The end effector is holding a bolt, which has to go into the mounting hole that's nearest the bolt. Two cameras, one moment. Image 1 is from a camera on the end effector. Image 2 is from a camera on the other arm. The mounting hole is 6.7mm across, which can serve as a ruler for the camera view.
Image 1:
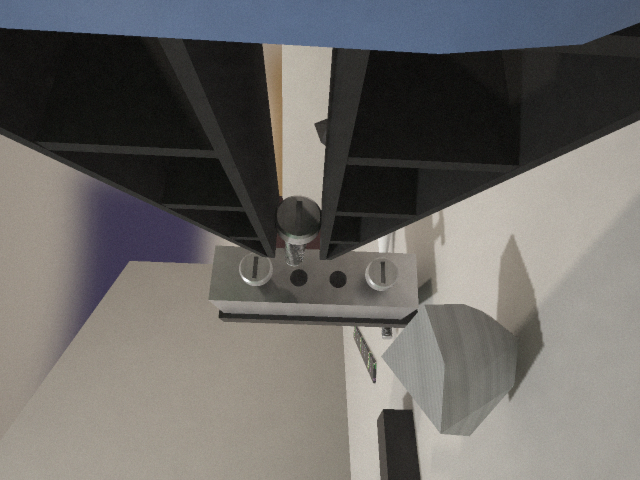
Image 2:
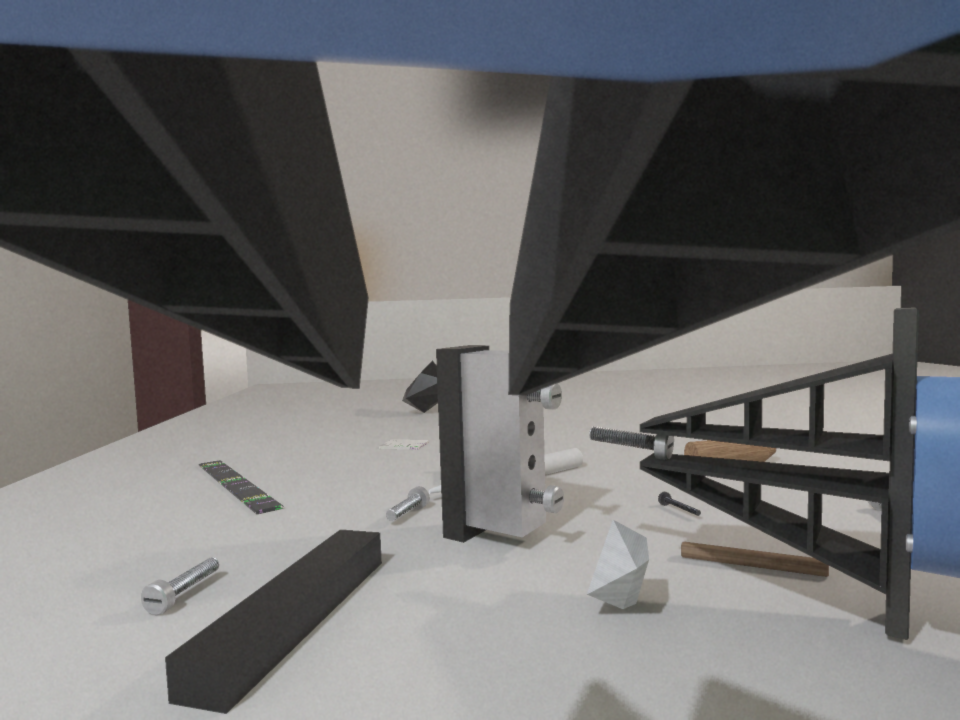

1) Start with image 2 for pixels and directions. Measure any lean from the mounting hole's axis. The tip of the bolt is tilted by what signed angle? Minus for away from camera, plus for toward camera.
+2°
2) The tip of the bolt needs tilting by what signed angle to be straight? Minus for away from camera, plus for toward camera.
-2°
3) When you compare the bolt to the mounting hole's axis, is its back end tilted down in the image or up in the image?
Down
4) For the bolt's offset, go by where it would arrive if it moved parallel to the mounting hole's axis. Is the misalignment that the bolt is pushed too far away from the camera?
No
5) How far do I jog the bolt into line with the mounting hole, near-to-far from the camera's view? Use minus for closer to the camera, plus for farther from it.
+1 mm
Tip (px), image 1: [294, 257]
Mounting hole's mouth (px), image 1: [298, 277]
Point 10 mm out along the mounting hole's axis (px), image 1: [298, 270]
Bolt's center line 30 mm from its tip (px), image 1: [298, 218]
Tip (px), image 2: [591, 433]
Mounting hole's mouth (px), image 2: [531, 428]
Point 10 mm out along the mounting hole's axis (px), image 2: [551, 430]
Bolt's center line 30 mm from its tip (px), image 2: [666, 444]
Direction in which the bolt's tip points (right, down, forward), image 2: [-0.84, -0.09, 0.54]
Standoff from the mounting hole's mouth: 29 mm
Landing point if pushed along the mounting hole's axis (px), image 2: [530, 426]
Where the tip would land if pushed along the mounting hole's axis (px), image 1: [296, 279]
